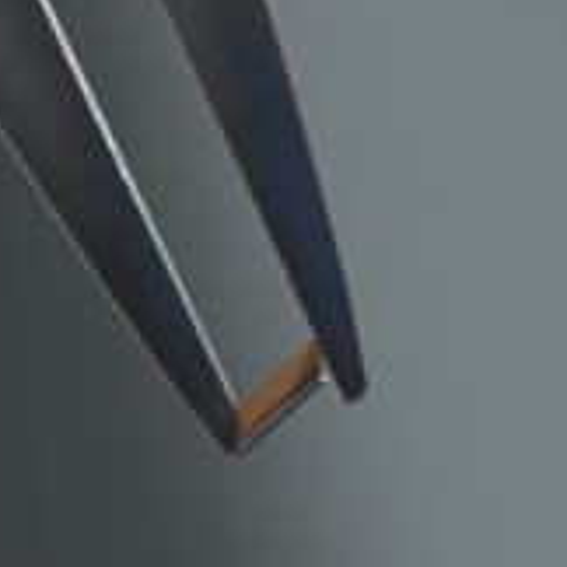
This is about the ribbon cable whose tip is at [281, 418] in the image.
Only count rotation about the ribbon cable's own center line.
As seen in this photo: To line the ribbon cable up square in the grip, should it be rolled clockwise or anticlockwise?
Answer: clockwise
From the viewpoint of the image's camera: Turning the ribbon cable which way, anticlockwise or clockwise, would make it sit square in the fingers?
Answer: clockwise
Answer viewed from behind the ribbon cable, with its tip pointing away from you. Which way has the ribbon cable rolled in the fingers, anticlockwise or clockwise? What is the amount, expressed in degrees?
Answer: 18° clockwise
